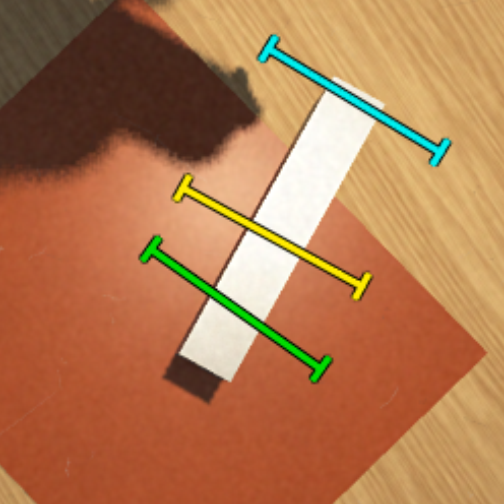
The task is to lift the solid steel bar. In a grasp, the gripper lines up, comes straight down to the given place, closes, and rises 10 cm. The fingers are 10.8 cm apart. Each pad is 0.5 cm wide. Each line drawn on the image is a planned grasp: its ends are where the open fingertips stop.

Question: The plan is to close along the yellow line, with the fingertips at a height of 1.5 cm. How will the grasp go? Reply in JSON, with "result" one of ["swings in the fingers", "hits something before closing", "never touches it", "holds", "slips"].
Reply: {"result": "holds"}
